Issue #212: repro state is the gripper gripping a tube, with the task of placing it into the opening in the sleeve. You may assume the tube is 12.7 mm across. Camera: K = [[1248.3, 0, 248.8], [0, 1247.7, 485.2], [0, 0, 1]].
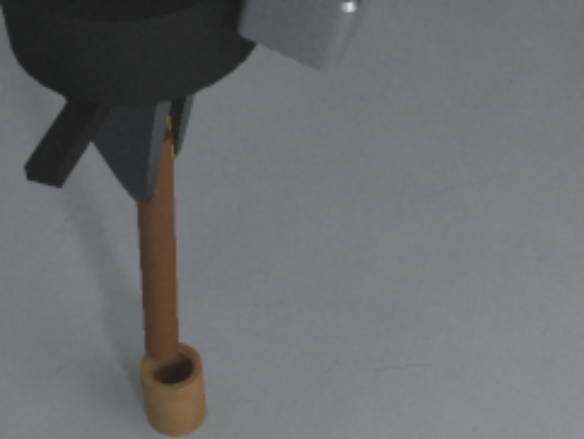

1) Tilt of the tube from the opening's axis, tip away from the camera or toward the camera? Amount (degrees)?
5° toward

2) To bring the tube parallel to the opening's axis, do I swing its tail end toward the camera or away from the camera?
toward

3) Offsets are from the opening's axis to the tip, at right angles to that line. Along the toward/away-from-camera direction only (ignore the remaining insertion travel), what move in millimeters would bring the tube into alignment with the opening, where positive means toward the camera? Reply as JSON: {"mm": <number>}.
{"mm": 5.9}

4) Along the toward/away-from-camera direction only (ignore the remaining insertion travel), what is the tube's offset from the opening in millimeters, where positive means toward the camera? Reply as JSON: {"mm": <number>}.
{"mm": -5.9}

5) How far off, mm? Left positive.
2.5 mm

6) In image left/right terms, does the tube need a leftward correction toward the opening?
No

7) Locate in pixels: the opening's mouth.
[170, 365]

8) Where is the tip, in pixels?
[162, 349]

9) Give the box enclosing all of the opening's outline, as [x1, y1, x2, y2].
[149, 349, 192, 382]

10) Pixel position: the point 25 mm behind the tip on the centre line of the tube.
[159, 300]

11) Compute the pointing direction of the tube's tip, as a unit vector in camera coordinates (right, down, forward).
[-0.02, 0.64, 0.77]

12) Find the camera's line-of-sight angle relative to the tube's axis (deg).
46

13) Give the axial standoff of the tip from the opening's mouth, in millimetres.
3.0

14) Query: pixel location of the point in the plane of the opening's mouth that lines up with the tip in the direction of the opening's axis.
[162, 354]

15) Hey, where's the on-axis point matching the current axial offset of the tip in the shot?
[170, 360]

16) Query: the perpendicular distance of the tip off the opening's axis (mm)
6.4
